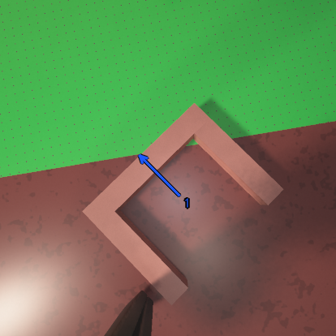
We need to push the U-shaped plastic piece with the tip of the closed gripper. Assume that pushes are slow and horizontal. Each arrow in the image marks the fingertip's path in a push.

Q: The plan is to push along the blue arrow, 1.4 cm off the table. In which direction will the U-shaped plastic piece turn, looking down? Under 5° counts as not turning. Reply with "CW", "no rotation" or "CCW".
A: no rotation
